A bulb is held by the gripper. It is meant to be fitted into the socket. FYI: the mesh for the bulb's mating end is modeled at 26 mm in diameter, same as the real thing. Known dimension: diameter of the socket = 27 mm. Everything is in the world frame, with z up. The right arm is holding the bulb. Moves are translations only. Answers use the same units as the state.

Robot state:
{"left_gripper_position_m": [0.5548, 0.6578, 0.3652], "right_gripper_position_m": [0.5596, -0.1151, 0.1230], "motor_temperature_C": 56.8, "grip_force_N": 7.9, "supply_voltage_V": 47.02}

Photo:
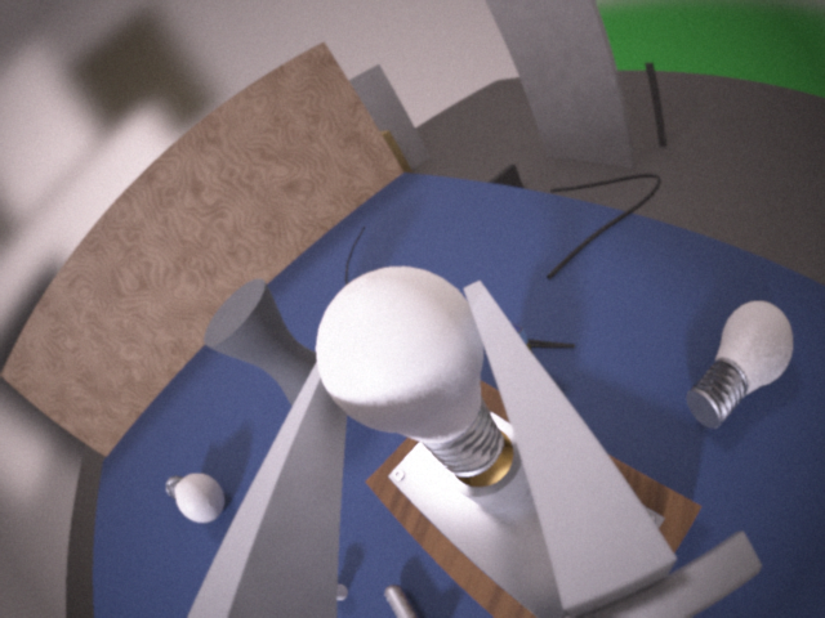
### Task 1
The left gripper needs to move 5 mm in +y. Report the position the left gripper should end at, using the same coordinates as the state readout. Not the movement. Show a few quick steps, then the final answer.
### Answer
Now at [0.5548, 0.6578, 0.3652]
Move by [0.0000, 0.0050, 0.0000]
x: 0.5548 + 0.0000 = 0.5548
y: 0.6578 + 0.0050 = 0.6628
z: 0.3652 + 0.0000 = 0.3652
Final answer: [0.5548, 0.6628, 0.3652]

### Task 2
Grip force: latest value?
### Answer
7.9 N

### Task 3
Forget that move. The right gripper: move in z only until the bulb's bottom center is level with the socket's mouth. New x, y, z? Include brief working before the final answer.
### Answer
Now at [0.5596, -0.1151, 0.1230]
Move by [0.0000, 0.0000, -0.0105]
x: 0.5596 + 0.0000 = 0.5596
y: -0.1151 + 0.0000 = -0.1151
z: 0.1230 - 0.0105 = 0.1125
Final answer: [0.5596, -0.1151, 0.1125]
